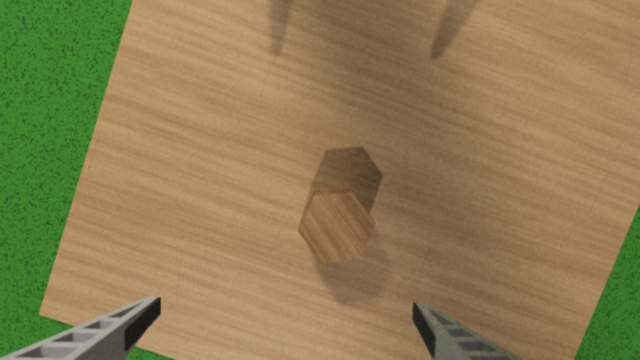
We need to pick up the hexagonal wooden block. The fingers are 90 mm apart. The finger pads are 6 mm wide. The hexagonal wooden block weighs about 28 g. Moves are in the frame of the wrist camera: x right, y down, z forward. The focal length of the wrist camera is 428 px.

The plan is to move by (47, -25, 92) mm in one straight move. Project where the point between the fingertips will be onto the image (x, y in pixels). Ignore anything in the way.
(381, 216)

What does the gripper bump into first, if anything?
Nothing

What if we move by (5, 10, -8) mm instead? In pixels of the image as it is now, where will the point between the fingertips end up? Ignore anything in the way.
(301, 344)

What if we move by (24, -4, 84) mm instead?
(341, 255)

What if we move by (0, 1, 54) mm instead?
(295, 277)

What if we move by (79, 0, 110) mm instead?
(429, 254)
